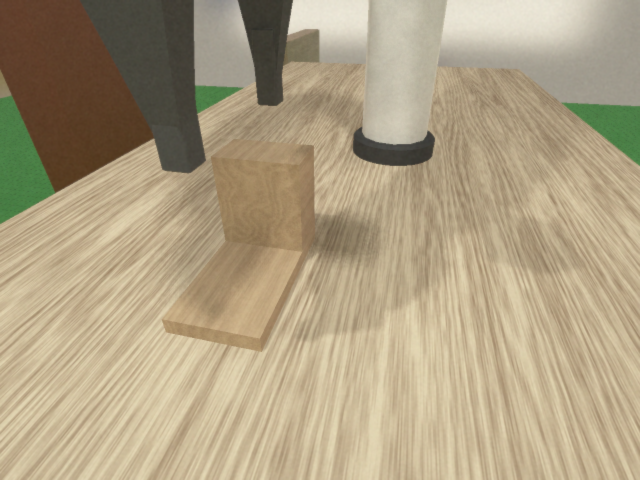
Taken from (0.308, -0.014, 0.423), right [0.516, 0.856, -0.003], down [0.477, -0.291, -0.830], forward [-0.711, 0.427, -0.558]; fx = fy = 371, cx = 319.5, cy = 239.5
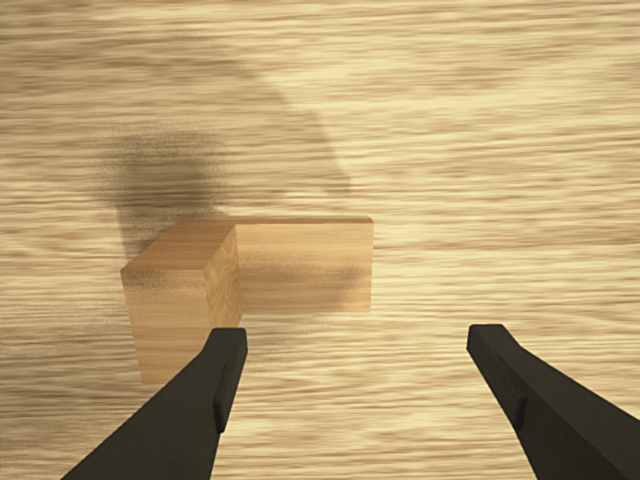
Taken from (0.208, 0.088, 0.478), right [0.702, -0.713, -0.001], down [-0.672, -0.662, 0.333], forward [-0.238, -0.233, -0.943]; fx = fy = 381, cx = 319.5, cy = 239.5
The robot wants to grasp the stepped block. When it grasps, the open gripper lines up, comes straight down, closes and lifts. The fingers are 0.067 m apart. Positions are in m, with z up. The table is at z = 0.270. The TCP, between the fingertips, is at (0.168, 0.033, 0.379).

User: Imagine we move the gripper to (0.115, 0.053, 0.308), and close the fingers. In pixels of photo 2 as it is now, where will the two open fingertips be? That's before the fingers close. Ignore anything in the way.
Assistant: (173, 300) and (307, 298)

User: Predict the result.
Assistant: A finger hits the stepped block on the way in.

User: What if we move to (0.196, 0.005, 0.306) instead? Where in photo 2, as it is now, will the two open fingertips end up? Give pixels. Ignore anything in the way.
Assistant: (355, 252) and (494, 250)
